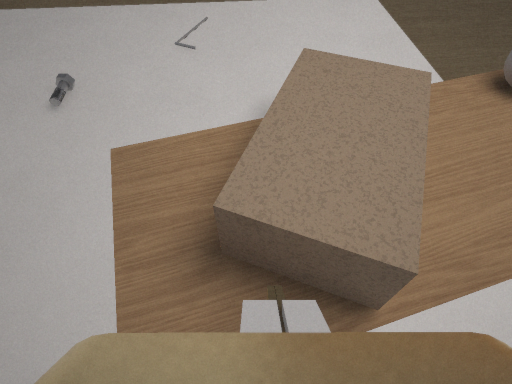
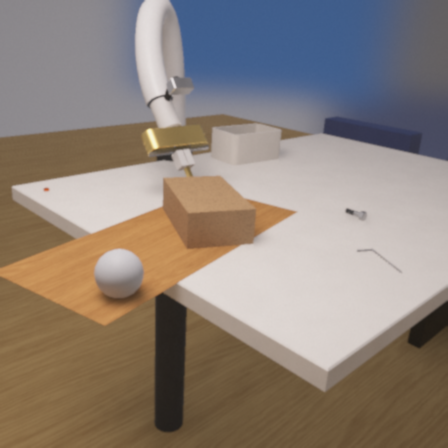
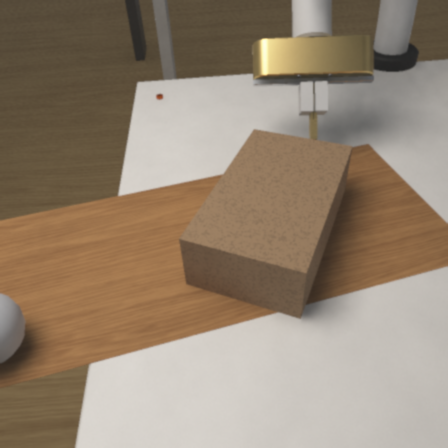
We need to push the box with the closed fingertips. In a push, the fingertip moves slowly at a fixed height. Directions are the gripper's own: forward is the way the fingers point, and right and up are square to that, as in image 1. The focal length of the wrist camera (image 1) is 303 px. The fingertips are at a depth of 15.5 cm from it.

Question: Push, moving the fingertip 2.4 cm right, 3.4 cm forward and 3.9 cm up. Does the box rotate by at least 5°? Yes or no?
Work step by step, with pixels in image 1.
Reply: The push goes from (274, 294) to (310, 210).
In image 1, it goes mostly up.
The center of mass is at (334, 156). Projected to the push's height, it's at (337, 146).
The push's line passes through the center of mass.
Pushing up, through the center of mass, slides it with almost no turn.
Answer: No
